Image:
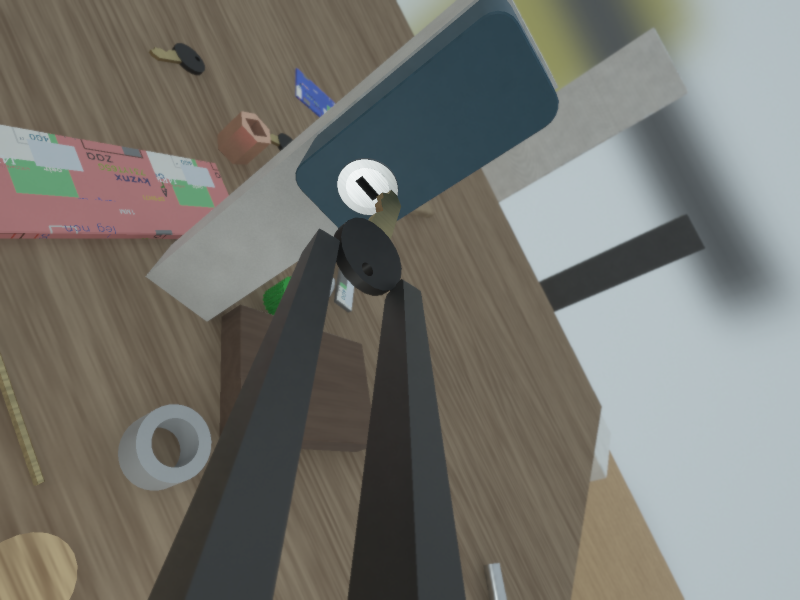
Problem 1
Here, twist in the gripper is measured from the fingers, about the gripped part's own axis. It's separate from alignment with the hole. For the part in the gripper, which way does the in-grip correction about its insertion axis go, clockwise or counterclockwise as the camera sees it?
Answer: counterclockwise
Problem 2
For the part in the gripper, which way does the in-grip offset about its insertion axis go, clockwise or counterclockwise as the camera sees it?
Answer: clockwise
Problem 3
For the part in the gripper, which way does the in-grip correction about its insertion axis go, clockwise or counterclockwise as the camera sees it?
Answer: counterclockwise
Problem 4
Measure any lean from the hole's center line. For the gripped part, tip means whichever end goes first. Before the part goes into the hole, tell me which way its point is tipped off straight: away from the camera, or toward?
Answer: Toward
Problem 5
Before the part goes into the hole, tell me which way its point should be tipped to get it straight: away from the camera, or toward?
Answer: Away
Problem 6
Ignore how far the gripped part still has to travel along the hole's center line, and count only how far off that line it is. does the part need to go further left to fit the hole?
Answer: yes
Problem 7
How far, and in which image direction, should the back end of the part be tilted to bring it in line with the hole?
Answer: 4° to the right
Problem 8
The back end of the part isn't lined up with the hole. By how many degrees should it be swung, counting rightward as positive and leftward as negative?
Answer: +4°
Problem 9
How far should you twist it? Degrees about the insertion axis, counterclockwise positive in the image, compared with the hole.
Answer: -5
